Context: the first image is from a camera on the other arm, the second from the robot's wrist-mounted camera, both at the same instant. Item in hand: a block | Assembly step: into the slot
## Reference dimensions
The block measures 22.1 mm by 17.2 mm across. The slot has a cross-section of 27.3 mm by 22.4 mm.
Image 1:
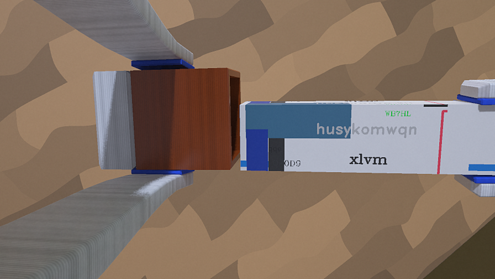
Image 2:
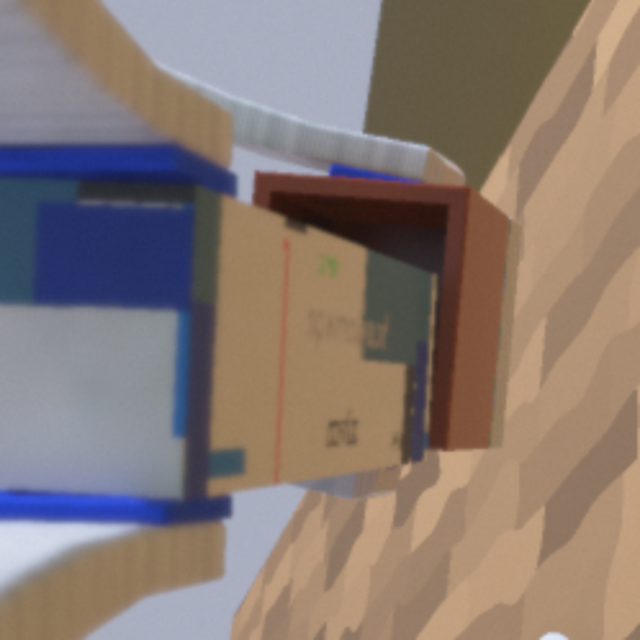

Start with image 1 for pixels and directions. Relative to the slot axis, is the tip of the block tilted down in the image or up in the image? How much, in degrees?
Up, 1 deg

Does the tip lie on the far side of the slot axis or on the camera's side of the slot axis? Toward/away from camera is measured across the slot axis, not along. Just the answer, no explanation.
Far side

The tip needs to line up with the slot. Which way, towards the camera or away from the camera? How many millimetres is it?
Towards, 3.2 mm

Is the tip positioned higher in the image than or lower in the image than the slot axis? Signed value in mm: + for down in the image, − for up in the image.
6.2

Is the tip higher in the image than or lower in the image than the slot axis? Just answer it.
Lower

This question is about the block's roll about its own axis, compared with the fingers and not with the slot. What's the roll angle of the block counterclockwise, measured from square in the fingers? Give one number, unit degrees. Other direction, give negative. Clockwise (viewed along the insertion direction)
-2

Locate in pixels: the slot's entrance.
[236, 116]

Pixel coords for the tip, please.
[243, 134]

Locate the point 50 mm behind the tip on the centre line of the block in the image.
[388, 135]

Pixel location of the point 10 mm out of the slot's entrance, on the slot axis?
[264, 116]

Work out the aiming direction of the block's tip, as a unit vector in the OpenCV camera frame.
[-0.99, -0.01, 0.12]

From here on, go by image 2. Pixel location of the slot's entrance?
[349, 309]

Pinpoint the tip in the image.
[361, 364]

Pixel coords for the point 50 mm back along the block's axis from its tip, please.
[233, 352]

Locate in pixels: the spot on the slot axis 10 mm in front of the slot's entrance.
[328, 304]

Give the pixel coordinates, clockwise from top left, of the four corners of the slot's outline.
[270, 190], [449, 203], [429, 430], [251, 414]

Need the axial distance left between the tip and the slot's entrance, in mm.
2.0 mm

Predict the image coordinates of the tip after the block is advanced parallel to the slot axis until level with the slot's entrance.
[365, 365]

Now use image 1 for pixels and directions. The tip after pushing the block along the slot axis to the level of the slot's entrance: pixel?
[237, 134]
